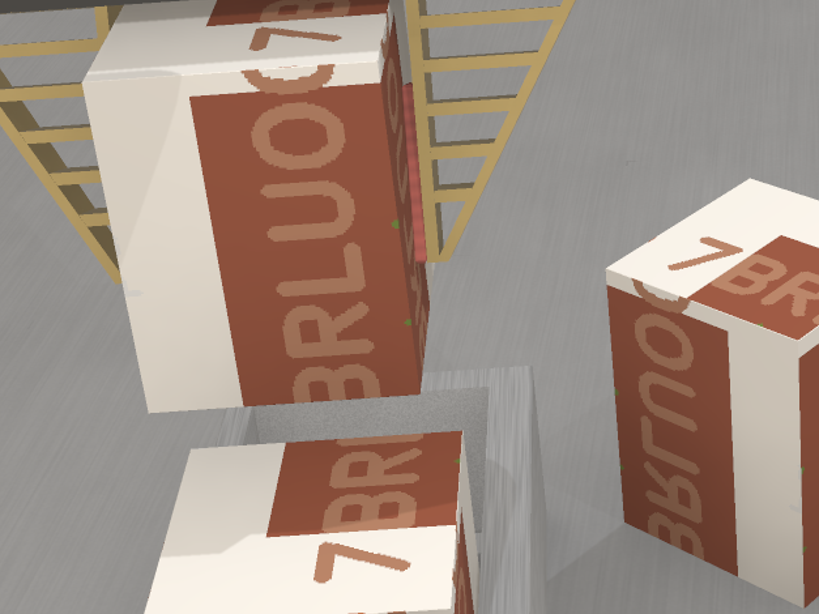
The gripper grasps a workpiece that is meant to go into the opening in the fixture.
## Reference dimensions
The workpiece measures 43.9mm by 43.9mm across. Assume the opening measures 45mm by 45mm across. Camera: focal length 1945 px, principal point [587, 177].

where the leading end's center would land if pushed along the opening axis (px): [322, 477]
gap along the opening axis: 29.8 mm
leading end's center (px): [300, 334]

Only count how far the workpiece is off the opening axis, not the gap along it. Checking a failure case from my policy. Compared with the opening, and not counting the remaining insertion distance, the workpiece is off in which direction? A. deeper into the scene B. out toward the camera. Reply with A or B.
B

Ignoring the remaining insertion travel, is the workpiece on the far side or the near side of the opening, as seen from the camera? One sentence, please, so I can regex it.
It is on the near side.
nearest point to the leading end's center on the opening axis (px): [339, 321]

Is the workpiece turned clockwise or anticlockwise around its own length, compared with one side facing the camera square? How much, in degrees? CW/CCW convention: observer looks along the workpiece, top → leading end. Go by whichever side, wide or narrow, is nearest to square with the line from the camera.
clockwise, 11°
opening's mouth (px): [360, 463]
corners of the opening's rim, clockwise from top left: [252, 402], [489, 386], [482, 532], [216, 550]

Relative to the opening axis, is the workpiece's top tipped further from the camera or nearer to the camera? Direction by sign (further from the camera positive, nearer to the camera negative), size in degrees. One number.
1
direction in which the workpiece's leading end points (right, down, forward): [0.07, 0.89, 0.44]
